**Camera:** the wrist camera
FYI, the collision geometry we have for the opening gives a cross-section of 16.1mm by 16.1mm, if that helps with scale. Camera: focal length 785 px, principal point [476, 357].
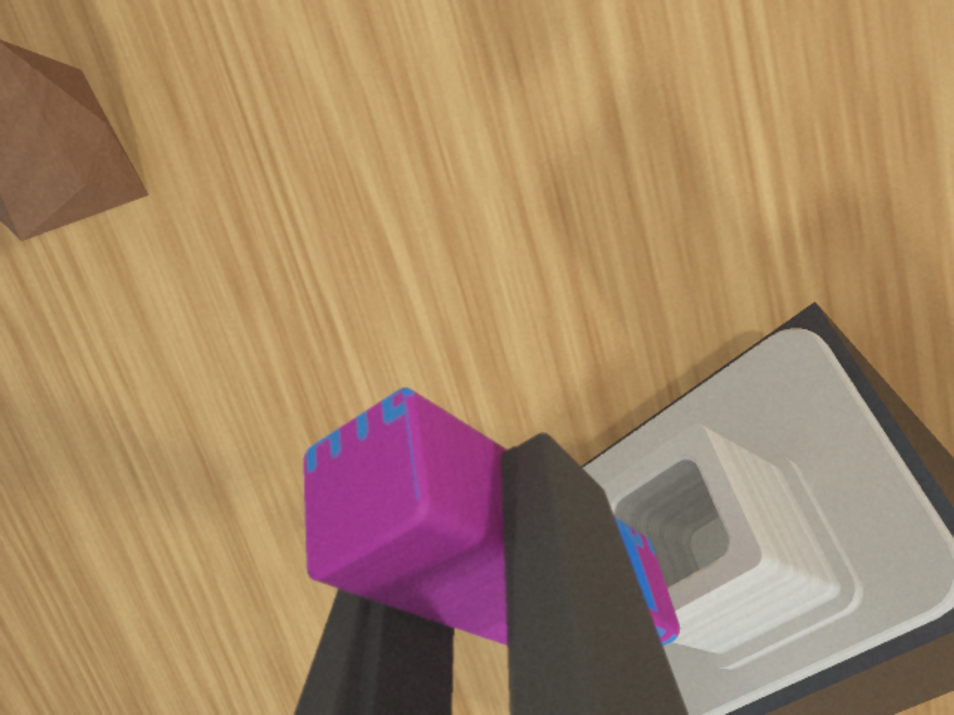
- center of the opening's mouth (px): [665, 525]
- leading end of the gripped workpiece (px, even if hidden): [619, 604]
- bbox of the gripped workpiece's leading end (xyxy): [565, 538, 680, 672]
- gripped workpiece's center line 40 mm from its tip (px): [421, 509]
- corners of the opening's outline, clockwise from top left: [608, 505], [689, 451], [732, 549], [640, 601]
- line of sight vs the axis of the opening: 37°
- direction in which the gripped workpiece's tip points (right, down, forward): [0.60, 0.44, 0.67]
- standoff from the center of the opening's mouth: 9.9 mm
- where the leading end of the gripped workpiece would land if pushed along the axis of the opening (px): [663, 616]
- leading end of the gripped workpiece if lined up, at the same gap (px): [623, 509]
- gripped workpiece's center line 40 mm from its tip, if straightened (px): [375, 536]
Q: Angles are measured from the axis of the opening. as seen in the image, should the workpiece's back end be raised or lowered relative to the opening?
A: it should be lowered.
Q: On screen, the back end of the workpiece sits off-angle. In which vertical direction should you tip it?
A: Down
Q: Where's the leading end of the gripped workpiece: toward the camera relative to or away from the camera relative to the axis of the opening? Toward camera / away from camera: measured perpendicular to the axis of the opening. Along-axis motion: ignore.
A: toward
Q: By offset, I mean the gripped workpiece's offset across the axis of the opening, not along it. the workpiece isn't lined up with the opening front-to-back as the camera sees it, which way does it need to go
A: back, away from the camera
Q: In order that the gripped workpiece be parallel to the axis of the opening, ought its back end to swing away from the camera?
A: yes
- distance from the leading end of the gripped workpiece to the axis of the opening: 12.7 mm
